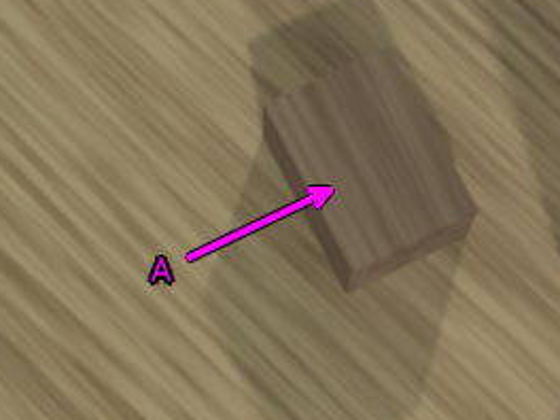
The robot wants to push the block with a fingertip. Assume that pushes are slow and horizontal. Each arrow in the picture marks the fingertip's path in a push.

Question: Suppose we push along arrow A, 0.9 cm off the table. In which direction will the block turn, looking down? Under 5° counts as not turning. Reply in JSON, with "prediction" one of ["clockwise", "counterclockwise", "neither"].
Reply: {"prediction": "neither"}
